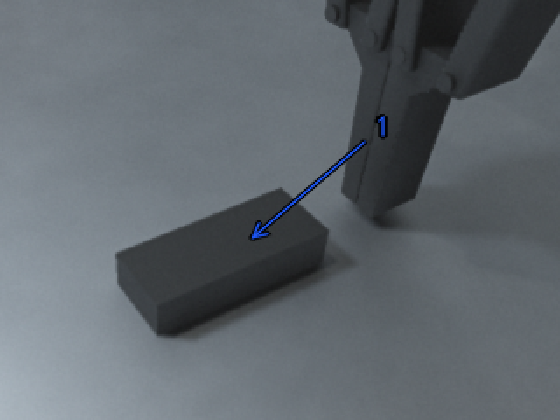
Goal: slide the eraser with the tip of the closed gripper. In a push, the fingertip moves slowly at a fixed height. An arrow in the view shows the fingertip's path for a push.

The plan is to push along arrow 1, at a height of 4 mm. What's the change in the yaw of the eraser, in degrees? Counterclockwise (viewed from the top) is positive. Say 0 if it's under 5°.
0
